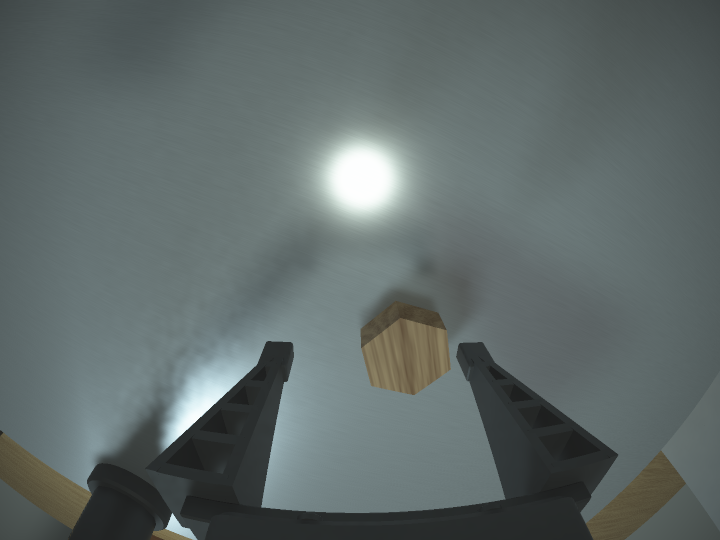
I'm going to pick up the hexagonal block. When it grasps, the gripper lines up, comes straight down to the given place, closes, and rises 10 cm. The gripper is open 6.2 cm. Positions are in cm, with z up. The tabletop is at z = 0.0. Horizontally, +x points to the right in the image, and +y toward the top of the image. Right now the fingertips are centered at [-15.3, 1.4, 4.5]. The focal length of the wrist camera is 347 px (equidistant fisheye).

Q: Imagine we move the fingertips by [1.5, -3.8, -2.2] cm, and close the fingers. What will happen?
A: The fingers miss it, and close on air.

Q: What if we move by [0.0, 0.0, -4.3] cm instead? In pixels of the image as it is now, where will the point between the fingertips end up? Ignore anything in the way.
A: [371, 302]

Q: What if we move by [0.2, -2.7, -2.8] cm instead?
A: [375, 365]

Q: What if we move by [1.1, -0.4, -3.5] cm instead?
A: [396, 317]
